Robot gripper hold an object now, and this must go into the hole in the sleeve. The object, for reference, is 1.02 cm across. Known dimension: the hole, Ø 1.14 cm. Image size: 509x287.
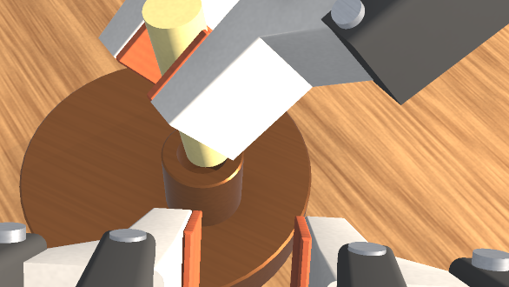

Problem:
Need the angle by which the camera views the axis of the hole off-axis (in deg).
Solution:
37°
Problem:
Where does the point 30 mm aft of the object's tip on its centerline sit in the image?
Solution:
(182, 47)
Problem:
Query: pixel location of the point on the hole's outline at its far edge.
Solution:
(202, 132)
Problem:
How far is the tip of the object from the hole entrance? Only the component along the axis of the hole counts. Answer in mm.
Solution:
1.9 mm
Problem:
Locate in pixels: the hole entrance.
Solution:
(202, 152)
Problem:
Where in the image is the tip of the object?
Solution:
(208, 148)
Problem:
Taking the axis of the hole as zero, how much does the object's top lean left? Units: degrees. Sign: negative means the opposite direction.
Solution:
9
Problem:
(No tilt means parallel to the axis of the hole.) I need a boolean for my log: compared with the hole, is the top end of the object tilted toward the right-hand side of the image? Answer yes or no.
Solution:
no
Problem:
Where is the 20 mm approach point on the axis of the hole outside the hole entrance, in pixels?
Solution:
(201, 90)
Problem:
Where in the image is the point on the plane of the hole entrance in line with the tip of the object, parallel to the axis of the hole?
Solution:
(208, 153)
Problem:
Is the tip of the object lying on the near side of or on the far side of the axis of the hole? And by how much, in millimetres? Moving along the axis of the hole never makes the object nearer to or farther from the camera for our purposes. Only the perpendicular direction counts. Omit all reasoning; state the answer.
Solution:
near side, 0.2 mm
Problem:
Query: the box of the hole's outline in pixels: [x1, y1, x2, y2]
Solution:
[177, 132, 228, 173]
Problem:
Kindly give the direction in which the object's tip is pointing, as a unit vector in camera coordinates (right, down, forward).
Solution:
[0.13, 0.54, 0.83]
